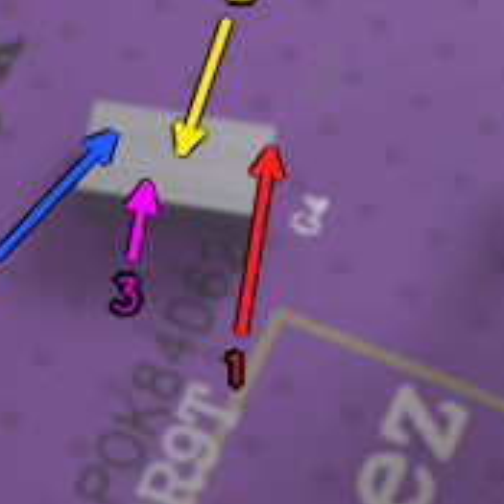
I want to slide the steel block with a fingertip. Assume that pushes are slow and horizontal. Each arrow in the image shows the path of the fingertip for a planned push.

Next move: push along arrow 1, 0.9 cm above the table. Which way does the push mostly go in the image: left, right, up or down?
up

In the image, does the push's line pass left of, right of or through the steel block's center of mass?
Right of it

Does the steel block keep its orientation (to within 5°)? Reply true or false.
false
